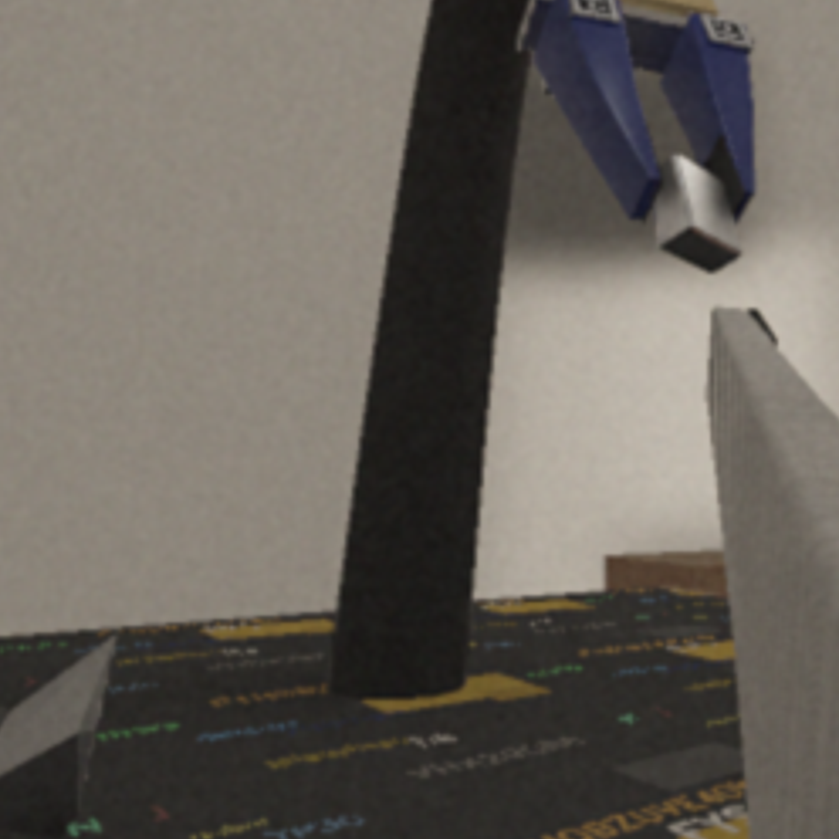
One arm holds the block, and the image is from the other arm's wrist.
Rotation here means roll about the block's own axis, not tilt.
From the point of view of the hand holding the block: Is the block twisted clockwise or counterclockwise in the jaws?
counterclockwise
